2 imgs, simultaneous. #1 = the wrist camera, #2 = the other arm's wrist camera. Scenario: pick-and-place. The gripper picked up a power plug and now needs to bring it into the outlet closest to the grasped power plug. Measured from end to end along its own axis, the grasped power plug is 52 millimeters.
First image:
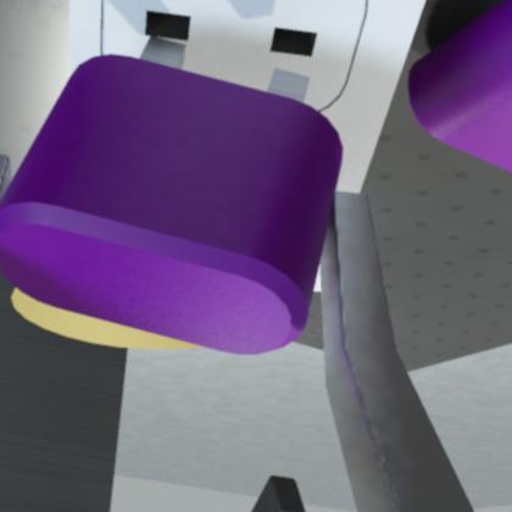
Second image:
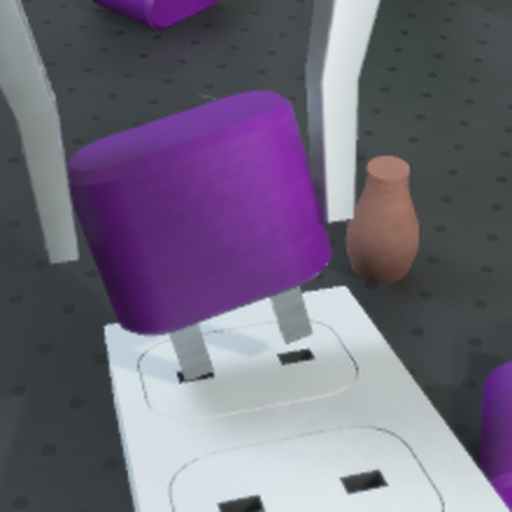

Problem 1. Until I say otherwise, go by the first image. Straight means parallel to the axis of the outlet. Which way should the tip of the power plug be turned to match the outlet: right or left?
Left

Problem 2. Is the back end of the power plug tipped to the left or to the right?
left

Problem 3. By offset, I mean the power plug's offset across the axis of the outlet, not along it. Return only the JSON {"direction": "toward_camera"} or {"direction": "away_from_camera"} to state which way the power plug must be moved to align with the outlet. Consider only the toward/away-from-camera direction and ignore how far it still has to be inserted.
{"direction": "toward_camera"}
